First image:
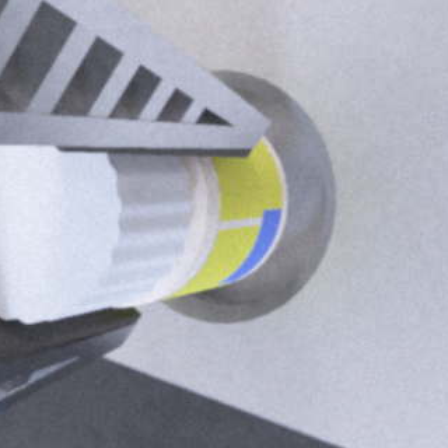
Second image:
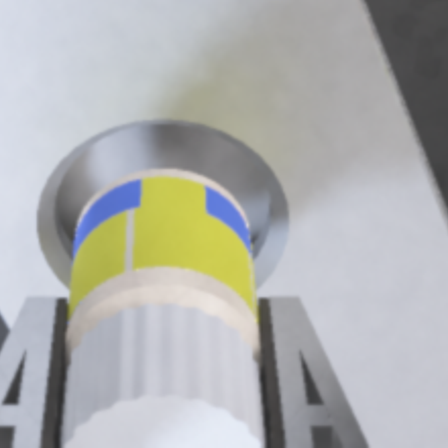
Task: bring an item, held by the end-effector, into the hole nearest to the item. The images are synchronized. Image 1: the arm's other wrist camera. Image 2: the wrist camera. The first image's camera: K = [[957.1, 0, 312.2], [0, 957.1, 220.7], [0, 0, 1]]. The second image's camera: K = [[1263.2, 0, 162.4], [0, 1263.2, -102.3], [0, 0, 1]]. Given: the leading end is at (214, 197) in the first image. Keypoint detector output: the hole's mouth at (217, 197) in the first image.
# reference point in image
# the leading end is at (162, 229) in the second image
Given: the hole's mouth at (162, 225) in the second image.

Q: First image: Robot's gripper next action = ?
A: It's lined up and straight, so push it straight in.
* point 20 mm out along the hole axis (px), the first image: (126, 202)
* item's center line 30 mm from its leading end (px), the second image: (162, 426)
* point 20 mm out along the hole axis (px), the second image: (162, 347)
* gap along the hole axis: 0.7 mm
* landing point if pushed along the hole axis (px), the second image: (162, 225)
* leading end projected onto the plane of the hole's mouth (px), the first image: (217, 197)
